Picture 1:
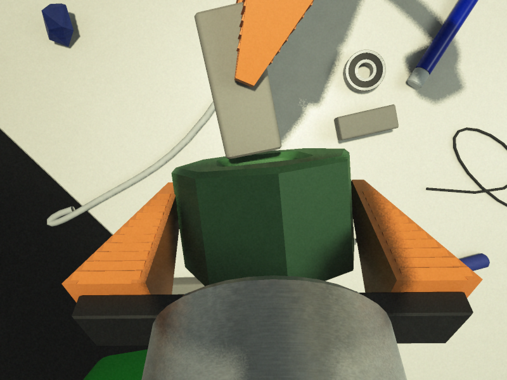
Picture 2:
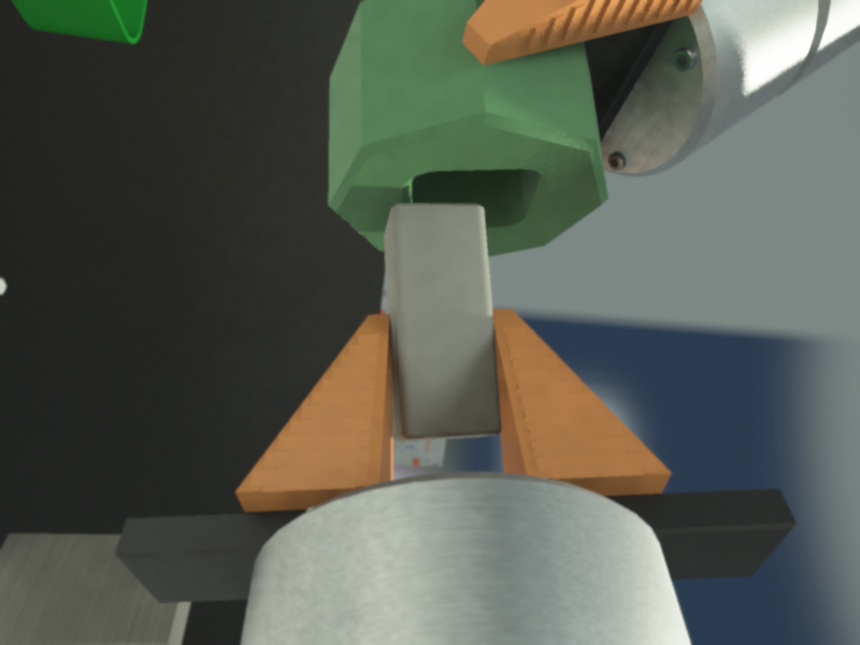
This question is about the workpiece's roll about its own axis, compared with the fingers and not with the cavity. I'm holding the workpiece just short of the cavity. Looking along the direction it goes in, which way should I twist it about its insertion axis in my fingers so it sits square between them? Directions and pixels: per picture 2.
Counterclockwise

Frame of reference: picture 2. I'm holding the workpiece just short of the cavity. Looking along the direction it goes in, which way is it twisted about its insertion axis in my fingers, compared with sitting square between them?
Clockwise

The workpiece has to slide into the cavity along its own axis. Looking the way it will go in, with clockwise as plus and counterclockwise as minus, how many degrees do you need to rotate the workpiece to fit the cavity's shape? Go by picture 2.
-7.8°

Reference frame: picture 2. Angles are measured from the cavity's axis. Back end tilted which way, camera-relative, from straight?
Away from the camera.

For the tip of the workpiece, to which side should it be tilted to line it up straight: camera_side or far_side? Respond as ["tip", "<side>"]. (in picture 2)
["tip", "far_side"]

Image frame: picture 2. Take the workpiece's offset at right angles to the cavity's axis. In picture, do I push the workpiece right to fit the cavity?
Yes
